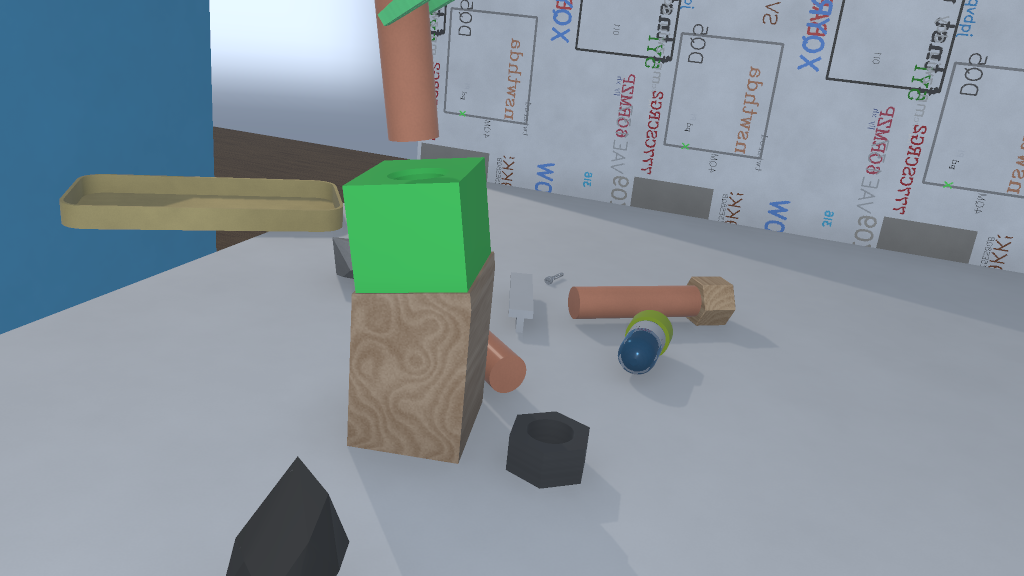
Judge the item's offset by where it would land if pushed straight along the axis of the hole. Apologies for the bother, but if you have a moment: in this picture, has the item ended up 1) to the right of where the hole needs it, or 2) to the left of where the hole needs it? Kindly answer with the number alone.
2
